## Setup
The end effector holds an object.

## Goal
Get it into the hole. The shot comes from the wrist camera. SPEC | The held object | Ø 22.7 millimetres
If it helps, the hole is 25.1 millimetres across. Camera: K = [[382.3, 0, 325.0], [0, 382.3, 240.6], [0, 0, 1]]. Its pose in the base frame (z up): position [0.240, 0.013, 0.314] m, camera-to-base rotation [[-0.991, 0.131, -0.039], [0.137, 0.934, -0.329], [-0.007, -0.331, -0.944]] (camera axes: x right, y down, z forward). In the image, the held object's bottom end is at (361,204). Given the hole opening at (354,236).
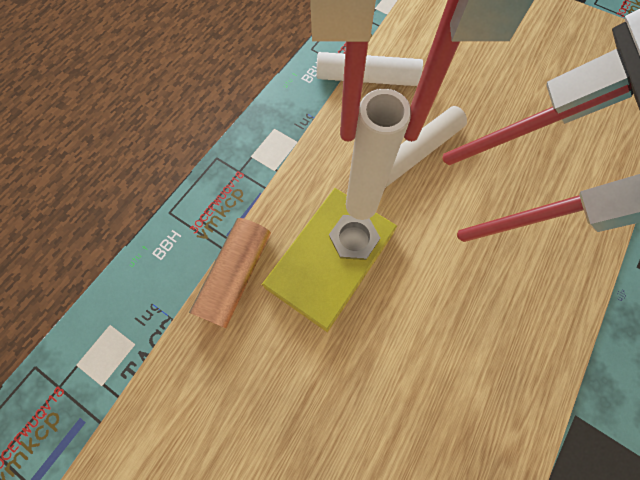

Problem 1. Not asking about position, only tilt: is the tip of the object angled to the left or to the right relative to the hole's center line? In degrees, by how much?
1° left
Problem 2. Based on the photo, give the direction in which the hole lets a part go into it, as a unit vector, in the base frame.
[0.00, 0.00, -1.00]
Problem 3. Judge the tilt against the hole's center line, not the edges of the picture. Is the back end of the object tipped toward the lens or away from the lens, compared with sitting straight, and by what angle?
Toward the lens, 3°
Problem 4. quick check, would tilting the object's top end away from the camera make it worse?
no
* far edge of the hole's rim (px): (357,222)
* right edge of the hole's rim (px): (369,239)
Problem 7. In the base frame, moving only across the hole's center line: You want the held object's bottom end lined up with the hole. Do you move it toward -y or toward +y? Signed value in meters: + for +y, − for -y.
0.0075
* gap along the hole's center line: 0.0436 m
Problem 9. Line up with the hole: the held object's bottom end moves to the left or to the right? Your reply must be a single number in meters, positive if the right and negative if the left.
-0.0007
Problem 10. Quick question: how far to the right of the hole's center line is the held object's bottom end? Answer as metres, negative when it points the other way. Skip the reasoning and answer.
0.0007
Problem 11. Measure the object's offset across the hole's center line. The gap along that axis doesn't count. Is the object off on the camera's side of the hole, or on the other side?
the other side
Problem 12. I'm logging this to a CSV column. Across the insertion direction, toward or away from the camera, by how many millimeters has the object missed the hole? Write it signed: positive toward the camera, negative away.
-8.2
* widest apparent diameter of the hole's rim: 31 px
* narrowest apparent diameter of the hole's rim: 29 px
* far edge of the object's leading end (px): (364,190)
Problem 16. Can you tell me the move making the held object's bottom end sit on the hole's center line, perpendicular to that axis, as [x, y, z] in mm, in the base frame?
[3.4, 7.5, 0.0]
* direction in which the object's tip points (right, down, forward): [0.00, 0.27, 0.96]
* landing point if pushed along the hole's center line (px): (357,227)
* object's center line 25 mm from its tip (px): (365,190)
